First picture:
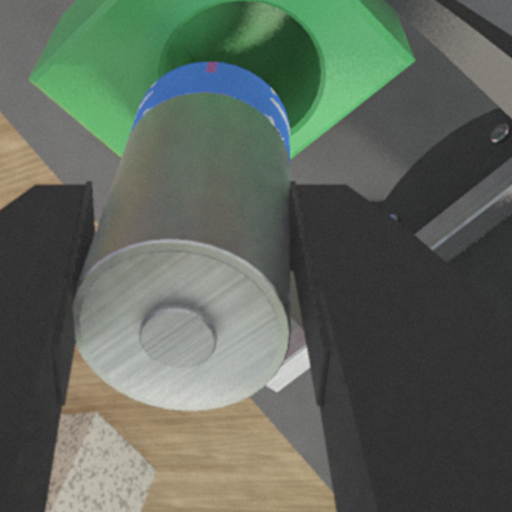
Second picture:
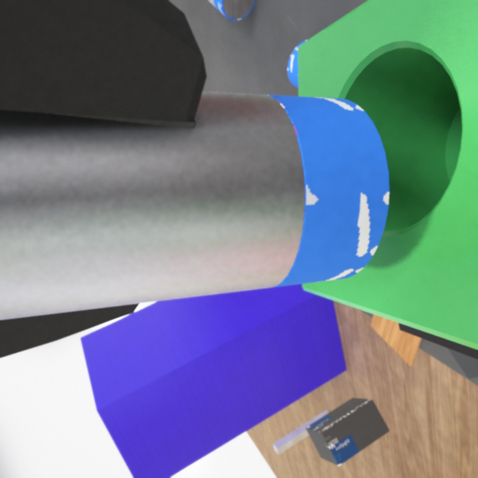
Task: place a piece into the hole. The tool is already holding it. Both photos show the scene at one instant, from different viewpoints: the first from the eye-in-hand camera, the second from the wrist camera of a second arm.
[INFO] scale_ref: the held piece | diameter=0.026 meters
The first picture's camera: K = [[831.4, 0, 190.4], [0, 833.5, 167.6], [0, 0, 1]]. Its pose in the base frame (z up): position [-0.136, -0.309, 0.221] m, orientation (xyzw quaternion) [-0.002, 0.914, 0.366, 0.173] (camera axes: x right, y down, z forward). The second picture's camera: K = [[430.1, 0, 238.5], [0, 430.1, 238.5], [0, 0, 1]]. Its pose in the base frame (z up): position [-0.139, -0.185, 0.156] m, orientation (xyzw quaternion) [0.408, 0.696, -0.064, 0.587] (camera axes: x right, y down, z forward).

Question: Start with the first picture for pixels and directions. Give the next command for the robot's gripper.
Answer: Swing the piece's tail end 2 deg right, pivoting on its tip. Move the piece 4.5 mm right and 5.7 mm closer to the camera. Then slide it straight in.

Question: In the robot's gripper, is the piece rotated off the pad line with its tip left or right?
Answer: Right

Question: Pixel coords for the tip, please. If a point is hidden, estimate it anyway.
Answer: (212, 132)

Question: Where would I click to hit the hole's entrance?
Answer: (241, 78)

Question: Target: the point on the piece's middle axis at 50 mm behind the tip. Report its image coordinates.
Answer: (178, 333)

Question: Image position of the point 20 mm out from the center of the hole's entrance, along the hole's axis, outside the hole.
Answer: (239, 134)

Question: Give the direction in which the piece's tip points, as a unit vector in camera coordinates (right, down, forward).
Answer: [0.10, -0.50, 0.86]

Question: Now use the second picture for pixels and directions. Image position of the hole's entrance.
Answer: (381, 143)

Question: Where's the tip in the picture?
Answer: (331, 191)

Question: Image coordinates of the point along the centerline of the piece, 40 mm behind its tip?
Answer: (33, 202)

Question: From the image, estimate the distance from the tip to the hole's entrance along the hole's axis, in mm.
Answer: 9.8 mm

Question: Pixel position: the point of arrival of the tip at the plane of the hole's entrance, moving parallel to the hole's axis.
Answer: (384, 189)

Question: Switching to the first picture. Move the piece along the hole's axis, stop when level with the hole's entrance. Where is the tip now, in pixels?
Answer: (214, 105)

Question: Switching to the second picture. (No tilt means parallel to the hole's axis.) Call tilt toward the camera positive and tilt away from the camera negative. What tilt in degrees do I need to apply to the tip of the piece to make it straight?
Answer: -2°

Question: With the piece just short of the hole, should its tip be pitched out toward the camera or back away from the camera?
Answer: Back away from the camera

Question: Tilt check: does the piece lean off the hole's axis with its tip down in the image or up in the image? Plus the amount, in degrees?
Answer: Up, 1 deg
